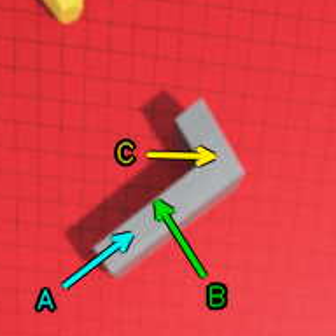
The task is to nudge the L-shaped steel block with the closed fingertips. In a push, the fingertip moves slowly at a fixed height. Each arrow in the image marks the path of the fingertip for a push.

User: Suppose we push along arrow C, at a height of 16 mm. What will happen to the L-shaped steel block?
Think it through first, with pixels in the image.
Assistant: The push goes from (149, 154) to (212, 156).
In the image, it goes mostly right.
The center of mass is at (174, 201).
The push's line passes above the center of mass.
Pushing right, above the center of mass, turns it clockwise.
Answer: It slides, and turns clockwise by about 25° (seen from above).
